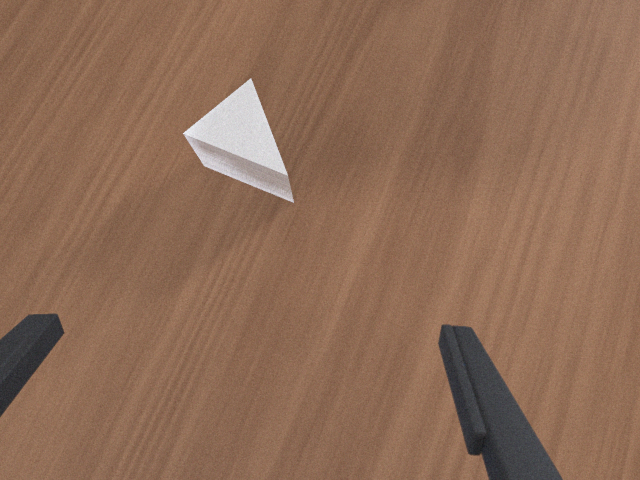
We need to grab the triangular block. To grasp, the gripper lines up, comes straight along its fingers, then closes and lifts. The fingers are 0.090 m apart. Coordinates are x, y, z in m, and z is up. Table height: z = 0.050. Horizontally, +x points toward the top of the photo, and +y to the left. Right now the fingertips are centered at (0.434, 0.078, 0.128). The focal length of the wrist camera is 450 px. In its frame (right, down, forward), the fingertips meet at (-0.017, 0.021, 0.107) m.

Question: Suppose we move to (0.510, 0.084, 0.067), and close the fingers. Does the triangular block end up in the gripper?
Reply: Yes.
